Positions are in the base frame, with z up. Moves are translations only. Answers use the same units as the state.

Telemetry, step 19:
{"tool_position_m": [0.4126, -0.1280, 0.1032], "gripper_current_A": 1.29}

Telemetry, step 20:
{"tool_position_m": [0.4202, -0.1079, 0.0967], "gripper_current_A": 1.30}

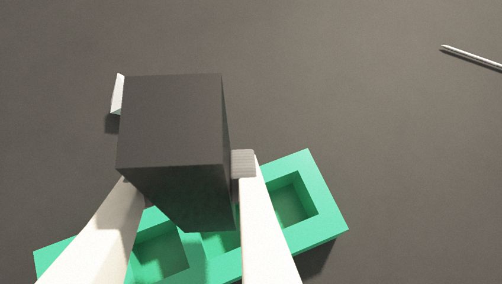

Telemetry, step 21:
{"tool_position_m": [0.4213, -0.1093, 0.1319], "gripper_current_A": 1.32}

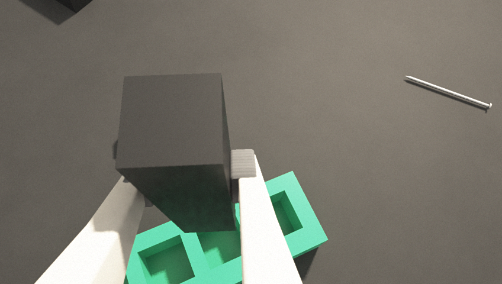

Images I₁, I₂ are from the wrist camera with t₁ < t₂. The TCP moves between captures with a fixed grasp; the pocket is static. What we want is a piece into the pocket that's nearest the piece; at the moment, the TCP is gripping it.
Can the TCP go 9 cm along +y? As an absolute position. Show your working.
Now at [0.4213, -0.1093, 0.1319]
Move by [0.0000, 0.0900, 0.0000]
x: 0.4213 + 0.0000 = 0.4213
y: -0.1093 + 0.0900 = -0.0193
z: 0.1319 + 0.0000 = 0.1319
So: [0.4213, -0.0193, 0.1319]
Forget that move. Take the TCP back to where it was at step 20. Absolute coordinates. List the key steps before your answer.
Now at [0.4213, -0.1093, 0.1319]
Move by [-0.0011, 0.0014, -0.0352]
x: 0.4213 - 0.0011 = 0.4202
y: -0.1093 + 0.0014 = -0.1079
z: 0.1319 - 0.0352 = 0.0967
So: [0.4202, -0.1079, 0.0967]
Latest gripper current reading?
1.32 A
